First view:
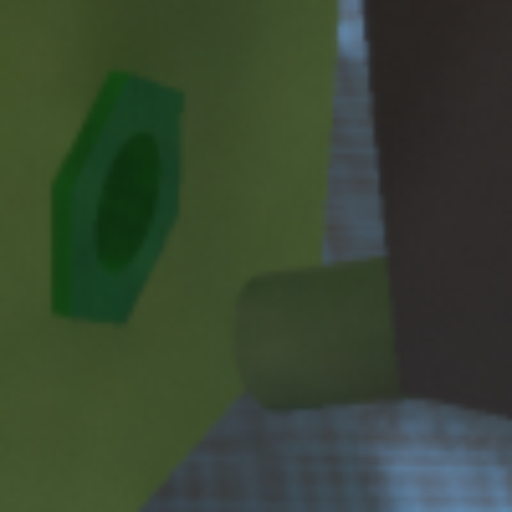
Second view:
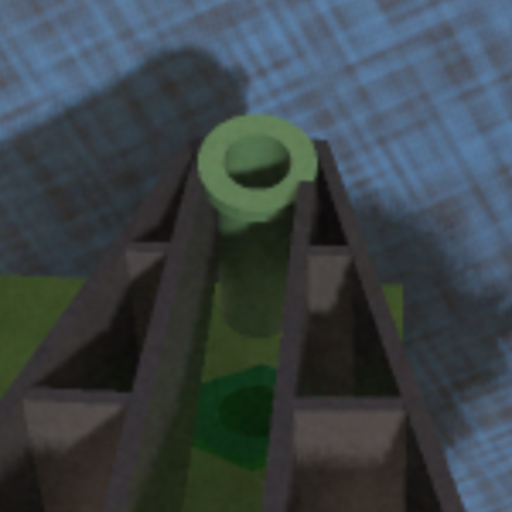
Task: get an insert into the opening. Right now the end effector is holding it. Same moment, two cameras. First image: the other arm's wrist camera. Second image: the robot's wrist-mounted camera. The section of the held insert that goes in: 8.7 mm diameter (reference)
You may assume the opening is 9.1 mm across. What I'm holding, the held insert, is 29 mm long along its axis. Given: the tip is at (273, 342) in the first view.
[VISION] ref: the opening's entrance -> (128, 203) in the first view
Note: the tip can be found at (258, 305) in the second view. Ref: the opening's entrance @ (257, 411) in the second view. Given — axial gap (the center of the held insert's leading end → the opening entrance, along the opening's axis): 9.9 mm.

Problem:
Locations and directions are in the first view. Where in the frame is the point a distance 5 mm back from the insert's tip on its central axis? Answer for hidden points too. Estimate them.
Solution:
(345, 333)
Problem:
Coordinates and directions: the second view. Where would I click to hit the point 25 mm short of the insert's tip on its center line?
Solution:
(257, 184)
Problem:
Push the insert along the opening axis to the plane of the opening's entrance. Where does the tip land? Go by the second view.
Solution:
(262, 371)
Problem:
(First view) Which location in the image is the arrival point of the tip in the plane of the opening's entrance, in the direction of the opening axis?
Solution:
(125, 305)
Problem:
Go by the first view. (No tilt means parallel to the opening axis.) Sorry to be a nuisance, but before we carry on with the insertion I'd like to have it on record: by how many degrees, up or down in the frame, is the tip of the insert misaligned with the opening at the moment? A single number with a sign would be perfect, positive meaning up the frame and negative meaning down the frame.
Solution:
-18°
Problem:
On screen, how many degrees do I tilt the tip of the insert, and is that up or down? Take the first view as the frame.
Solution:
18°, up
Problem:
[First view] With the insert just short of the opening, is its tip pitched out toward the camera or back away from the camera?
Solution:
Back away from the camera
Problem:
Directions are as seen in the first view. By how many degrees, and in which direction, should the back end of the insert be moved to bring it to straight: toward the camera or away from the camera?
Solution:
16°, away from the camera
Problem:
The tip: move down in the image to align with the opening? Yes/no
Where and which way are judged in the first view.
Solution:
no
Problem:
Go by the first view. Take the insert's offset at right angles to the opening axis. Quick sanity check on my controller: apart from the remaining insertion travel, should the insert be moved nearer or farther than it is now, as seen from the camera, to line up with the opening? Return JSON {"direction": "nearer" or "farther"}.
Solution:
{"direction": "nearer"}
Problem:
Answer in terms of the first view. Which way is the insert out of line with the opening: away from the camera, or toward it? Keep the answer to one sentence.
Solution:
It is out of line away from the camera.
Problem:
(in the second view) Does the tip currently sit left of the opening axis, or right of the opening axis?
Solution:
right
